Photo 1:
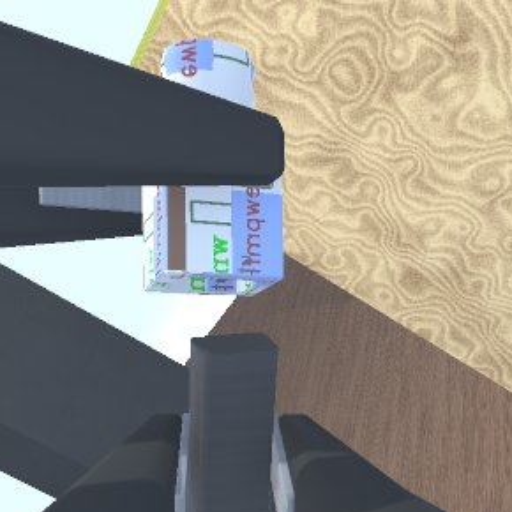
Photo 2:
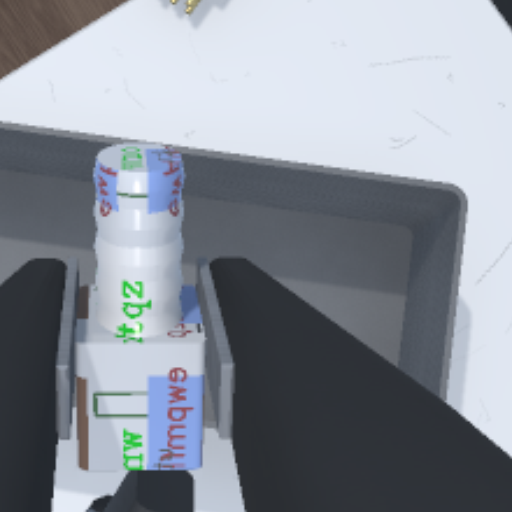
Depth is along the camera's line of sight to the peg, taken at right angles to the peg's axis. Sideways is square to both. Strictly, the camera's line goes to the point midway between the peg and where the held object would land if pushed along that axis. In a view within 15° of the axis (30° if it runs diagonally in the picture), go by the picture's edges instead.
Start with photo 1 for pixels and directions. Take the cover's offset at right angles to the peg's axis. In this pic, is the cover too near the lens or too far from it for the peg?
Too far
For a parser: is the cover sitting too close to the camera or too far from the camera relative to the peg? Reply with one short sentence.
It is too far from the camera.
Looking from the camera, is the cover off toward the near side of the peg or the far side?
Far side
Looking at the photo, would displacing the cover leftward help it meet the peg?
No
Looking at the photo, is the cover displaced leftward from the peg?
Yes
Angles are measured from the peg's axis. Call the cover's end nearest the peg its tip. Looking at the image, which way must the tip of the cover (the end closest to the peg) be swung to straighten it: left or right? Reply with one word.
left
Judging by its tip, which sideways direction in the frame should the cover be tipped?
Left
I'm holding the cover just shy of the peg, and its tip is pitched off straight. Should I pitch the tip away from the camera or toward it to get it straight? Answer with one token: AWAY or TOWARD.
AWAY
